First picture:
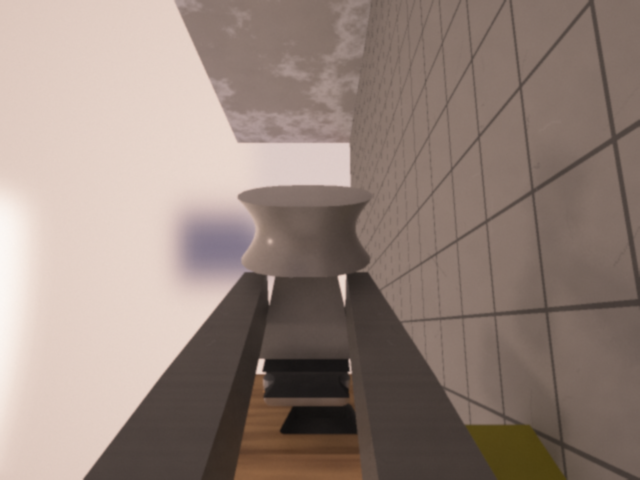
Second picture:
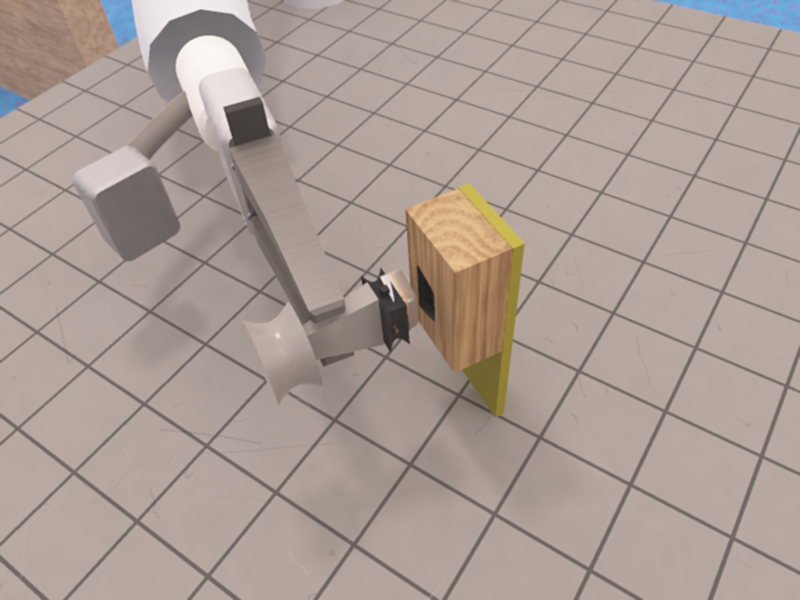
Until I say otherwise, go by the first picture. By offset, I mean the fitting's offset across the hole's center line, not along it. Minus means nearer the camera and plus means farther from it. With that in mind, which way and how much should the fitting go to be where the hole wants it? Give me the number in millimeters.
-2 mm
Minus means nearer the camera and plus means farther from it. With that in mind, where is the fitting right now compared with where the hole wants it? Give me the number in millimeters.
+2 mm
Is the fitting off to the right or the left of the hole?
It's off to the left.
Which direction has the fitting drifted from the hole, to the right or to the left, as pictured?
It has drifted to the left.
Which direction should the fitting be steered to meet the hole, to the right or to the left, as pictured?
It should be steered to the right.
